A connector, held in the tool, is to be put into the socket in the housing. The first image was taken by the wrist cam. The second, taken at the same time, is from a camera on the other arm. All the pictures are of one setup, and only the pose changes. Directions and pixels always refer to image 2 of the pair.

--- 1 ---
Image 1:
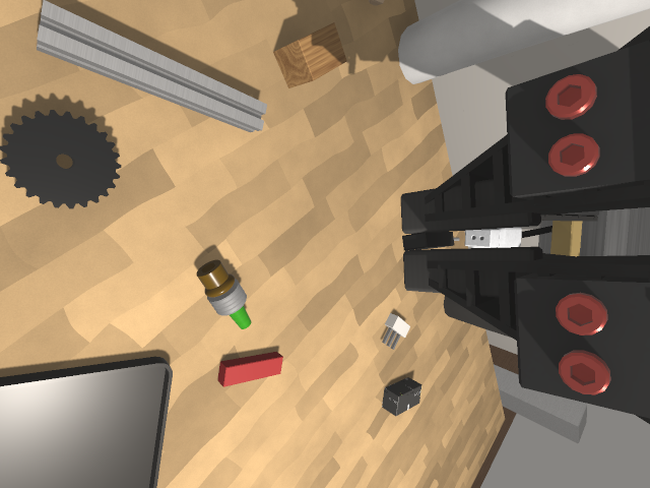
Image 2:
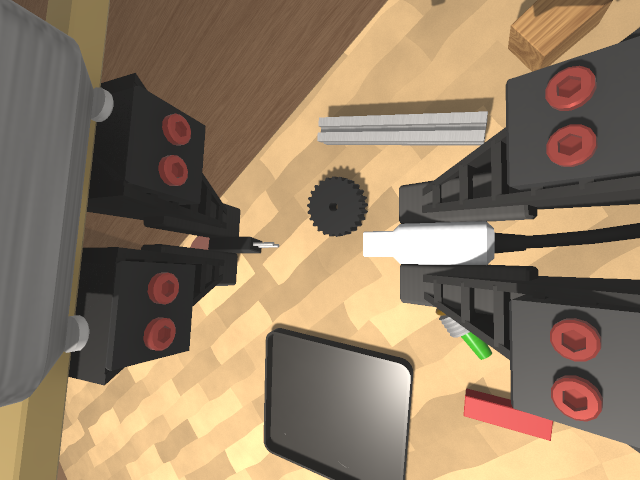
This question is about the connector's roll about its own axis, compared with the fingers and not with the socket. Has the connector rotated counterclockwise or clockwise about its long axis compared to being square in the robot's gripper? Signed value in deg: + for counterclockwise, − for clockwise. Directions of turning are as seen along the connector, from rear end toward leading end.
5
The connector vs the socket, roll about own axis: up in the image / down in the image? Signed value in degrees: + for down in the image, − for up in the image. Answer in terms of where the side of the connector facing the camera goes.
-11
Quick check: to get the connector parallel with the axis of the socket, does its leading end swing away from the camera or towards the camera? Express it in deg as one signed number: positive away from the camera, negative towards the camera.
0

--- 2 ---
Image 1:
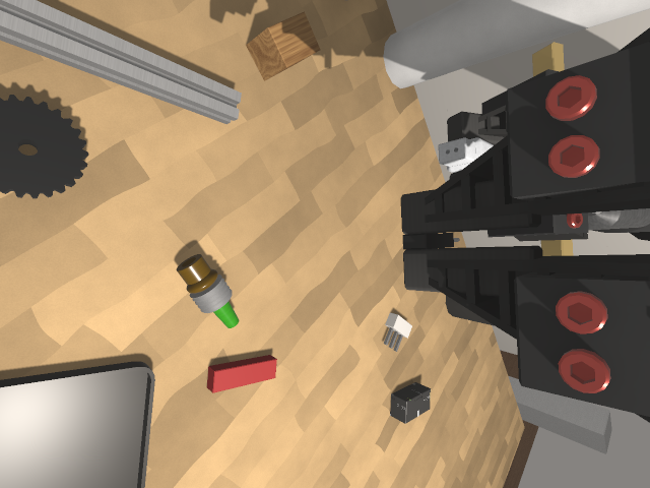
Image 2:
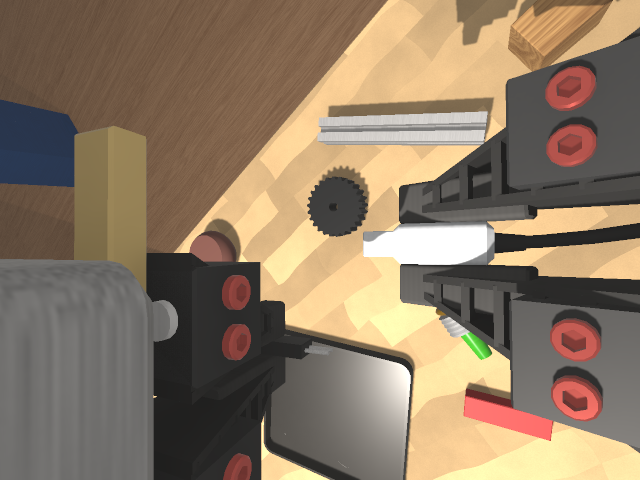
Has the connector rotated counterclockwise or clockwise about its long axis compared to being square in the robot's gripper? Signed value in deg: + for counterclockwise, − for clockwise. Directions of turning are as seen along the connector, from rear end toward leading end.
0
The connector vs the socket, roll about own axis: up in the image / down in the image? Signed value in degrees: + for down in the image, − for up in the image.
0
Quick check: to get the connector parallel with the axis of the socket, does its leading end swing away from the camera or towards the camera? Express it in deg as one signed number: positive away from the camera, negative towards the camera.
0

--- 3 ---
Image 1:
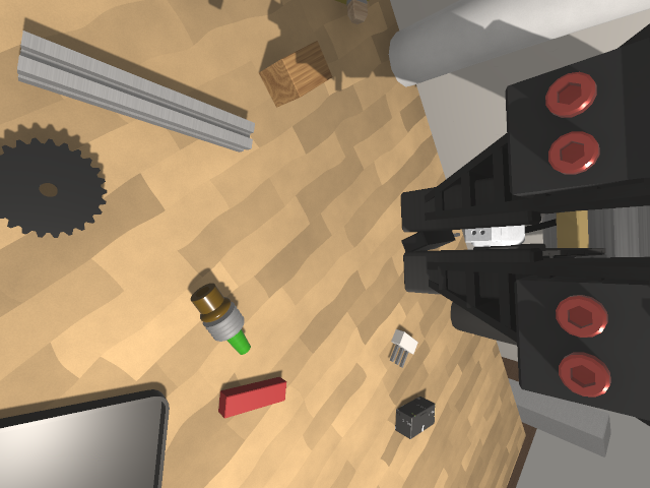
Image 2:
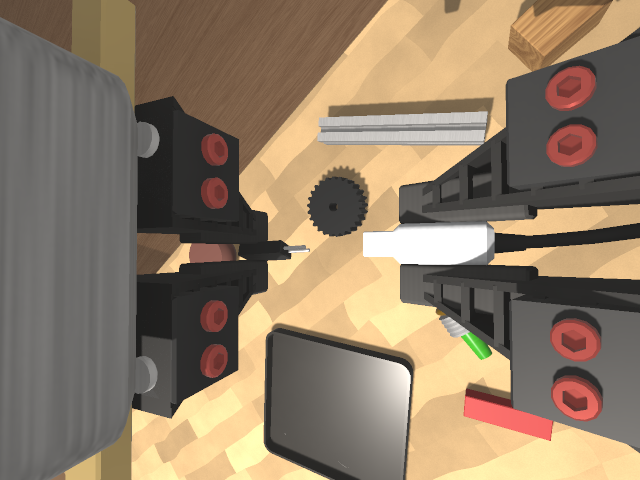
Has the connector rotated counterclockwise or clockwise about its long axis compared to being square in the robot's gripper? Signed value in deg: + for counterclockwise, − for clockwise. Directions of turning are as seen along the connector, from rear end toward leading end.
19
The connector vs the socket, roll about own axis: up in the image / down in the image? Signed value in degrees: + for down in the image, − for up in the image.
-20
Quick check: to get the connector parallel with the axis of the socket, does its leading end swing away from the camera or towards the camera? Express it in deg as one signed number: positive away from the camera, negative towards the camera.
1

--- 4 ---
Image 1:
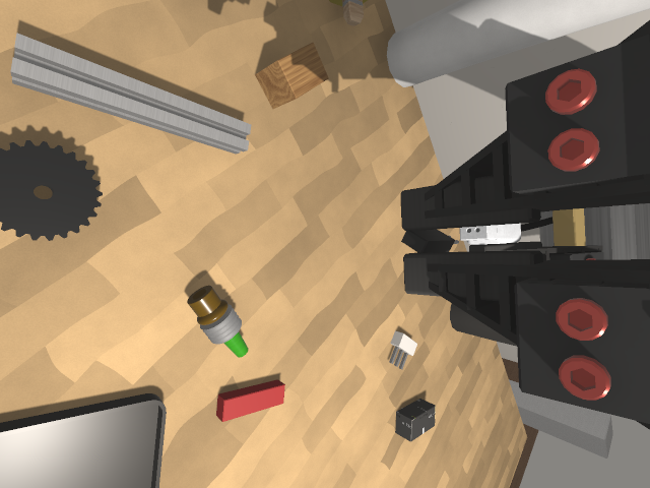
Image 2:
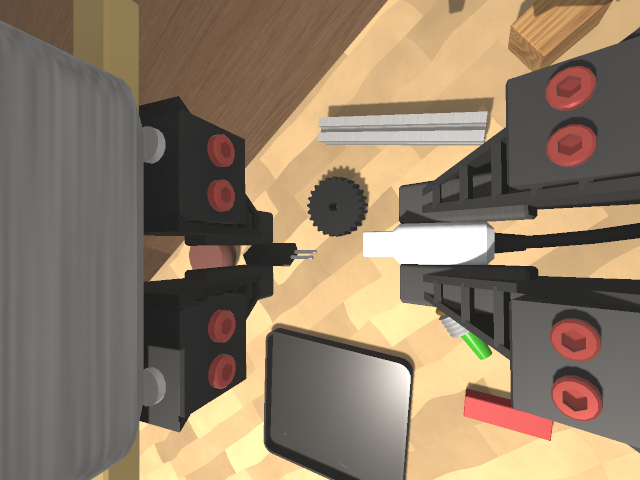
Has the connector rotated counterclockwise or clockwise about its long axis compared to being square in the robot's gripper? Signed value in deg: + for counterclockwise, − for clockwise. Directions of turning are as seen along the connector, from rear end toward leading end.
-32
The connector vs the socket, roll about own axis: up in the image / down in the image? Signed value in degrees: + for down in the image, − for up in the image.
32
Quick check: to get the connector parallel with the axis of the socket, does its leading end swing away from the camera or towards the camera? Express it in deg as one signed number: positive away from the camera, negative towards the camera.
0

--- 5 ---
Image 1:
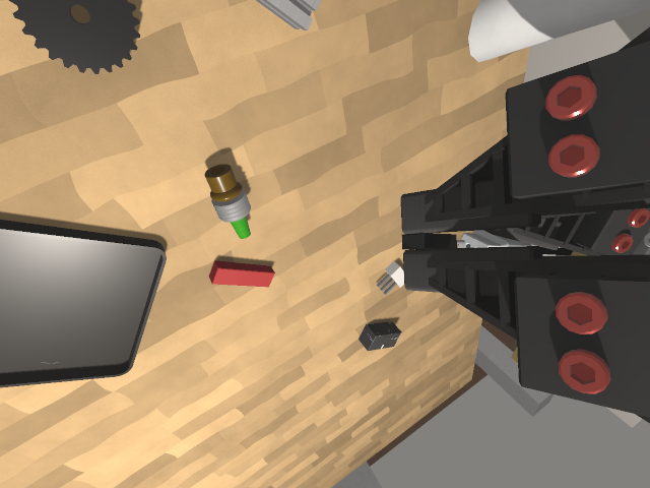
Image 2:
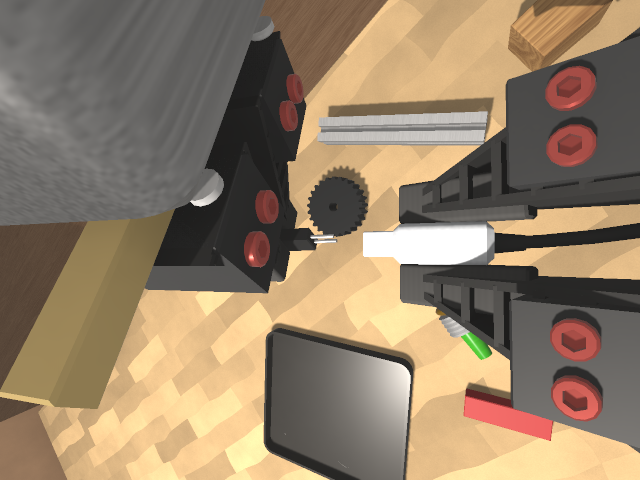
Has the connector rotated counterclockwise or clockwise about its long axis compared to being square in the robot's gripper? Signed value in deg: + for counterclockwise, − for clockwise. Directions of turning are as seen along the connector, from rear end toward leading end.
0
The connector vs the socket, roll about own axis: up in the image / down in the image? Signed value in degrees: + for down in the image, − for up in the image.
-28
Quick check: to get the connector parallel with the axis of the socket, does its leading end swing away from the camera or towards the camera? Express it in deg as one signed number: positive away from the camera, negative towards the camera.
0
